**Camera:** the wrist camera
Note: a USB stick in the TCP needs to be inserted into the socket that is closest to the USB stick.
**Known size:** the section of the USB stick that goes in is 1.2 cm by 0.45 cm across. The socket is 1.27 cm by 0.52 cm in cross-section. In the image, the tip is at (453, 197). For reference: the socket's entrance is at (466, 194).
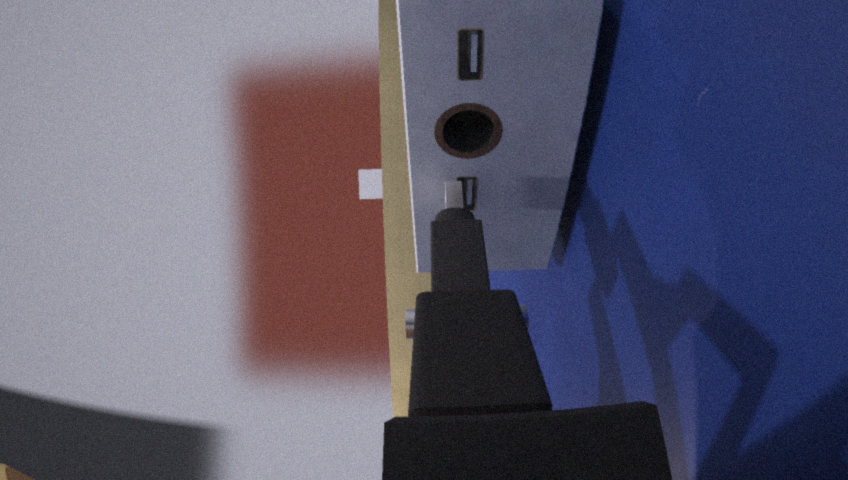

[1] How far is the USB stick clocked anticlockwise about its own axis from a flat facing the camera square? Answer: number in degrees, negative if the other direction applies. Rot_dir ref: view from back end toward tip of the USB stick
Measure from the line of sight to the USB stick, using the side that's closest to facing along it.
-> -3

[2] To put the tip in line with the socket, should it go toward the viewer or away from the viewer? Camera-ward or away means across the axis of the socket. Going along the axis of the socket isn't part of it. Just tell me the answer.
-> away

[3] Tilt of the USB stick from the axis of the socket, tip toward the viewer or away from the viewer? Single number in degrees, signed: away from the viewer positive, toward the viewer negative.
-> 1

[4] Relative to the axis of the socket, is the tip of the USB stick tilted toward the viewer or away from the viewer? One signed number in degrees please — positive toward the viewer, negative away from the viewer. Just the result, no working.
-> -1

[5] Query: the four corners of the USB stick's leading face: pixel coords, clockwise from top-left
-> (444, 180), (461, 180), (460, 213), (444, 213)

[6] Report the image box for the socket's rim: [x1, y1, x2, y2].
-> [457, 177, 476, 210]

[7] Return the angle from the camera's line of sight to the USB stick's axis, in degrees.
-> 42°

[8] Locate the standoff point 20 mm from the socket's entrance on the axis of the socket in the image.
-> (471, 248)

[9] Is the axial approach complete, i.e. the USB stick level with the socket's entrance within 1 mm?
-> no

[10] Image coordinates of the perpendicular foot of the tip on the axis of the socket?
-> (467, 202)

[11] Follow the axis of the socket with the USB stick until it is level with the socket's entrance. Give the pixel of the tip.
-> (452, 188)

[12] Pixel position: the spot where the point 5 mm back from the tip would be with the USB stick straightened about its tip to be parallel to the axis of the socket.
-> (453, 210)
